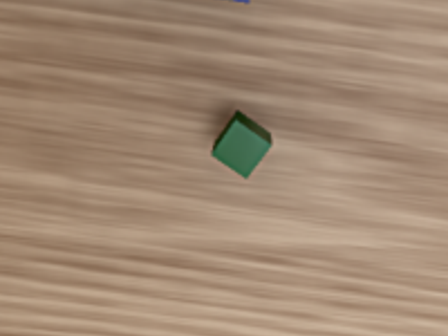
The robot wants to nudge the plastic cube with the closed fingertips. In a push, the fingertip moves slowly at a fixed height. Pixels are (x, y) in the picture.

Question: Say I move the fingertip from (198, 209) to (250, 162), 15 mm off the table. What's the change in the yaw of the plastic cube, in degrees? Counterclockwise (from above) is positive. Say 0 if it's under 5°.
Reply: 37
